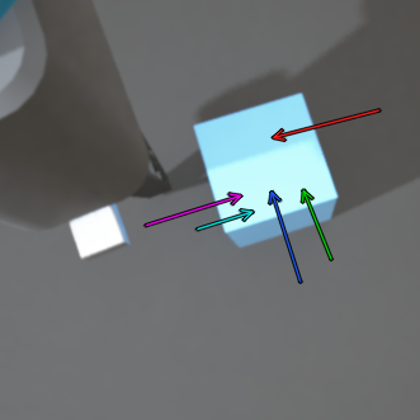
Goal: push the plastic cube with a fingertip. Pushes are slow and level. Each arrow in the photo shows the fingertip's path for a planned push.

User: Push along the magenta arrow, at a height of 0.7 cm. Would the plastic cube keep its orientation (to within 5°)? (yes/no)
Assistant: yes
